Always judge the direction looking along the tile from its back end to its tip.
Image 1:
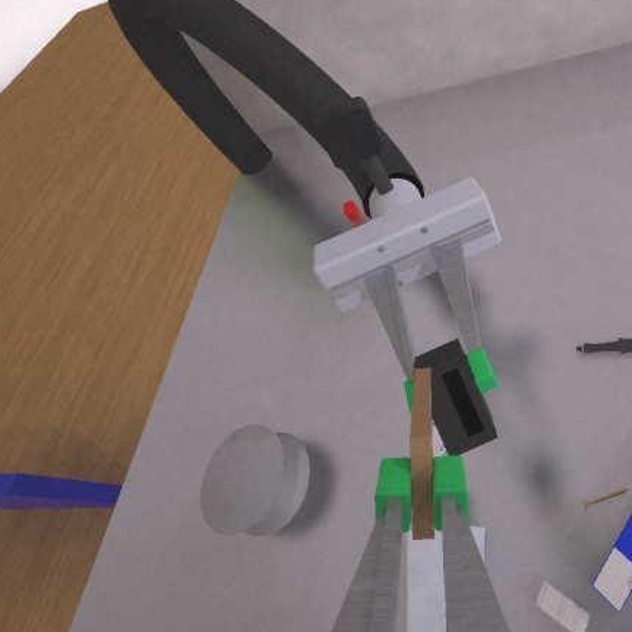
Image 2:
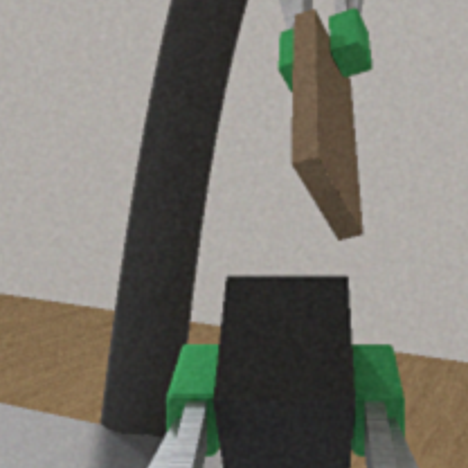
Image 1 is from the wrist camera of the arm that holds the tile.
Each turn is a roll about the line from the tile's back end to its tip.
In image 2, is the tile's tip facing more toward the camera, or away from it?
toward
